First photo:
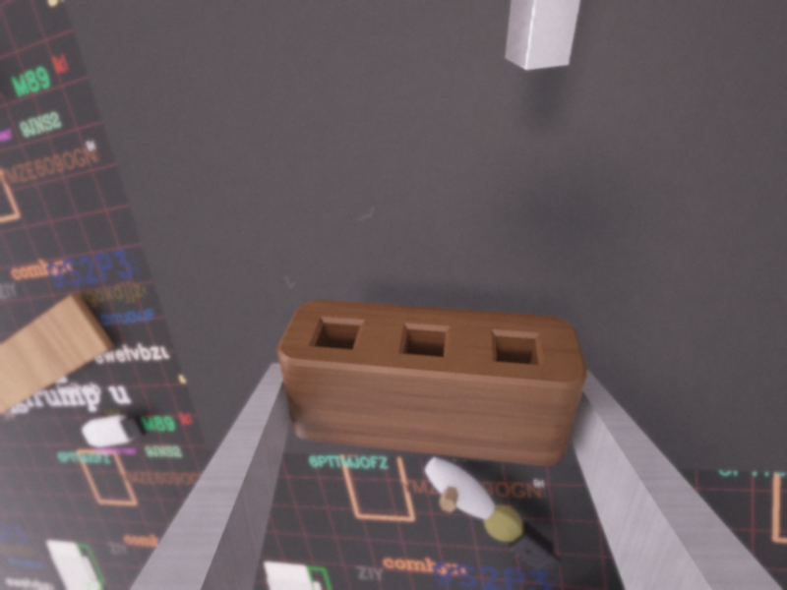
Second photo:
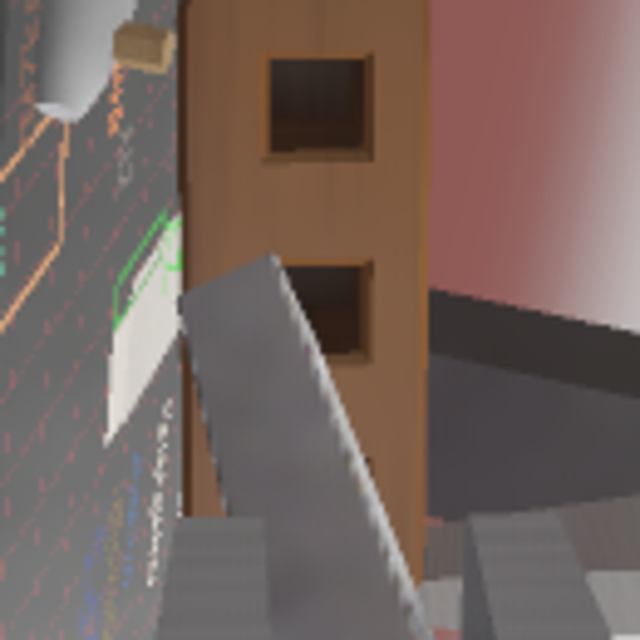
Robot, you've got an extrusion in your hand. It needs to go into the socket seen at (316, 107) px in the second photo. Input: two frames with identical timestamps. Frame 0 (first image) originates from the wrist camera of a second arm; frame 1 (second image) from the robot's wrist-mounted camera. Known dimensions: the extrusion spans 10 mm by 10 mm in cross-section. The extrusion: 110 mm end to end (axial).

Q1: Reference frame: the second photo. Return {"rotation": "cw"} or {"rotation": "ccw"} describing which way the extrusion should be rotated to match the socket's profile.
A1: {"rotation": "cw"}
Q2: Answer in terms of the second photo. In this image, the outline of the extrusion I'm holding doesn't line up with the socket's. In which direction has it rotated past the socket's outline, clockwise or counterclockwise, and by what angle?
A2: Counterclockwise, 24.4°.
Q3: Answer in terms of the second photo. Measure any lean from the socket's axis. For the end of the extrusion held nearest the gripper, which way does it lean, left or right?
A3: right
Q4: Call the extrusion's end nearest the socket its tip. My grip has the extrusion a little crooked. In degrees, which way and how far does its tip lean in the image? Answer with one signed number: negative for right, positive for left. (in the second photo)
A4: 4.1°
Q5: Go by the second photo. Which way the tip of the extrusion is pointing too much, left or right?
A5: It points too much to the left.
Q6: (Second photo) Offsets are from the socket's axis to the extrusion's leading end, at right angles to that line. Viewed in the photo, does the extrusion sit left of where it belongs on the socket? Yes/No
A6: Yes
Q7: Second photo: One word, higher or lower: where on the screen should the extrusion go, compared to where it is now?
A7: higher
